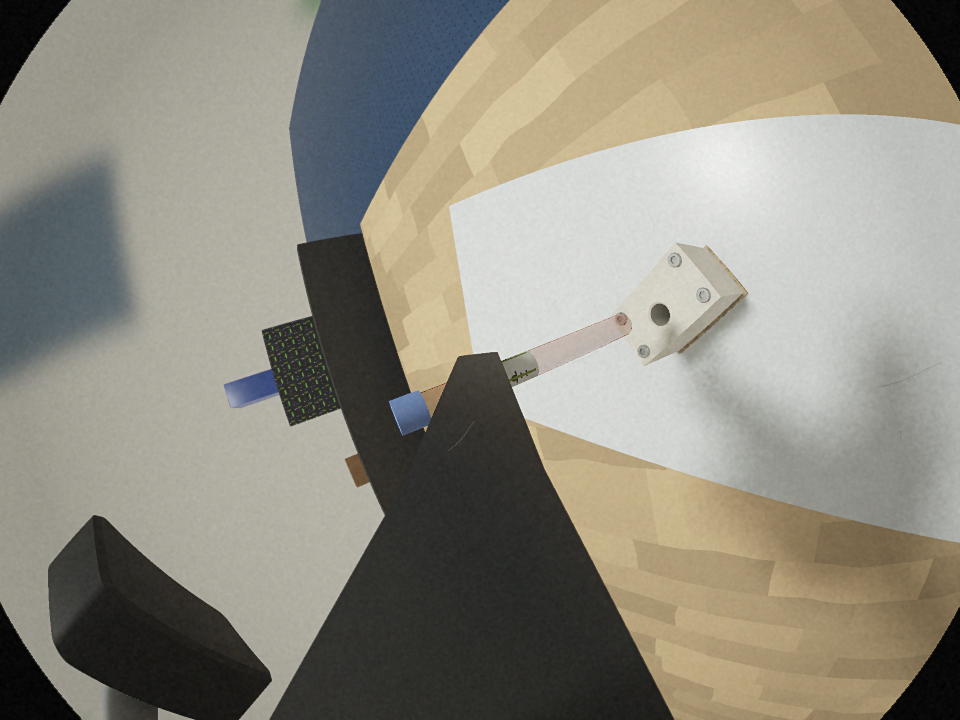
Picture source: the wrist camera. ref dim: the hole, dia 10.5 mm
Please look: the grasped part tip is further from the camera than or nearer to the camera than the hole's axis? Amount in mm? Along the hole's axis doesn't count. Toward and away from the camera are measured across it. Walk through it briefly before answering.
Tip at [624, 323], hole at [659, 315]
Gap along the axis ≈ 37.2 mm
Pushed straight in, it lands at [667, 313]
Its miss has a component of 8.7 px nearer to the camera
Scale that way ≈ 1.86 px/mm
Offset = 8.7 / 1.86 = 4.7 mm
Answer: Nearer, 4.7 mm
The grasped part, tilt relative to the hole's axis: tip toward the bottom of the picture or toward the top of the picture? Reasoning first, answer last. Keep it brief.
Tip at [624, 323]
50 mm back along its center line: [508, 373]
If it were straight, that would be at [520, 347]
The difference has a component of 23.7 px toward the bottom of the picture
At about 3.55 px/mm, that's 23.7 / 3.55 = 6.7 mm
Its tail end leans asin(6.7 / 50) = 8° that way, so its tip points toward the top of the picture
Answer: Up
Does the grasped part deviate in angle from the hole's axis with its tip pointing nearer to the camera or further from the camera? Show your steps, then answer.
Tip at [624, 323]
50 mm back along its center line: [508, 373]
If it were straight, that would be at [520, 347]
The difference has a component of 21.1 px further from the camera
At about 2.09 px/mm, that's 21.1 / 2.09 = 10.1 mm
Its tail end leans asin(10.1 / 50) = 12° that way, so its tip points nearer to the camera
Answer: Nearer
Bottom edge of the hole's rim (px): [661, 326]
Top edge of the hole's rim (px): [656, 303]
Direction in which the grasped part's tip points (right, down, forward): [0.89, -0.33, 0.32]
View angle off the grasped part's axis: 47°
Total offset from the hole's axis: 4.7 mm
